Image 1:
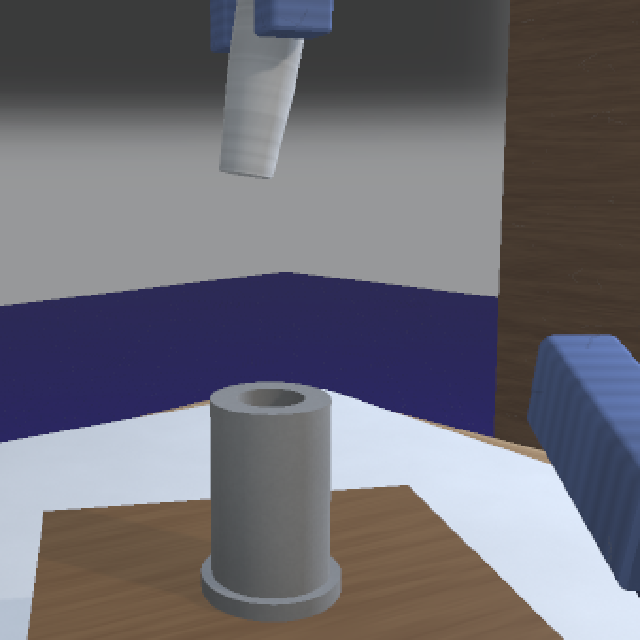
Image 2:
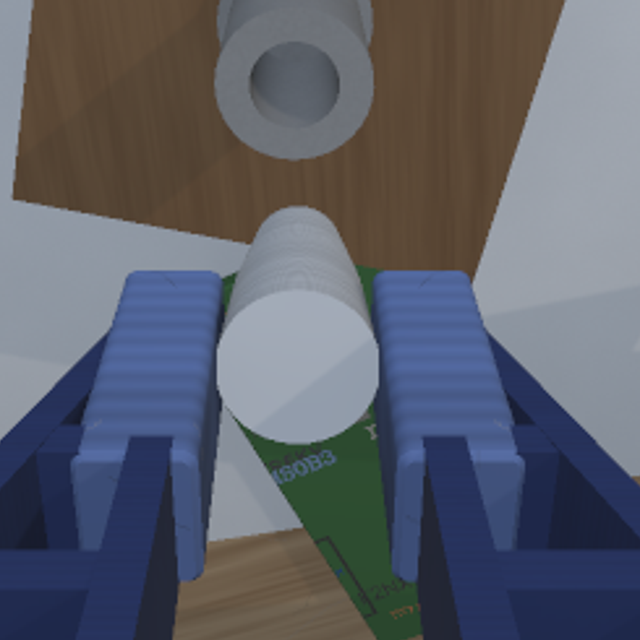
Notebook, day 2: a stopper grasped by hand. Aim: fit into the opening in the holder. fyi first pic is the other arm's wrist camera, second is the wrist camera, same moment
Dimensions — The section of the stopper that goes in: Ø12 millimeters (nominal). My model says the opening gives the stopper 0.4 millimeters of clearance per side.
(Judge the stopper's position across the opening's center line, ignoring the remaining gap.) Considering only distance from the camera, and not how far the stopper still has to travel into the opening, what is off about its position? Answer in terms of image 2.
It is too far from the camera
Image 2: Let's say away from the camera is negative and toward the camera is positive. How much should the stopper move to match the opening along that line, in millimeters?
+5 mm
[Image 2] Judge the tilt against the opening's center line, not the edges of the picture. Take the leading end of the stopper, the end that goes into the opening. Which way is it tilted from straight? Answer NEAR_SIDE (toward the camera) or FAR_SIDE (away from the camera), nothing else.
FAR_SIDE
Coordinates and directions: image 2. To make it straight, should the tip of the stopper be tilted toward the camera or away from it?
The tip should be tilted 11° toward the camera.
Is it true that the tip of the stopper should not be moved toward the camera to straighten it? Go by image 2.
No
